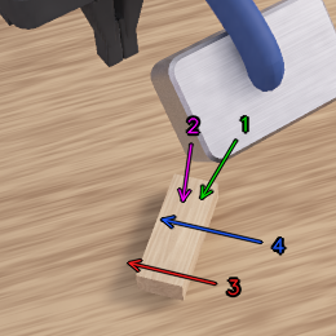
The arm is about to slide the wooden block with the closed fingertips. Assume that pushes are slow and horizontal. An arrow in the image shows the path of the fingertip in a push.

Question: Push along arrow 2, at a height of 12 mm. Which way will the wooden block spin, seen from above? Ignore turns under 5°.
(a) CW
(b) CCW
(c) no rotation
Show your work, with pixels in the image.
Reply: The push goes from (191, 144) to (183, 200).
In the image, it goes mostly down.
The center of mass is at (178, 235).
The push's line passes through the center of mass.
Pushing down, through the center of mass, slides it with almost no turn.
Answer: c
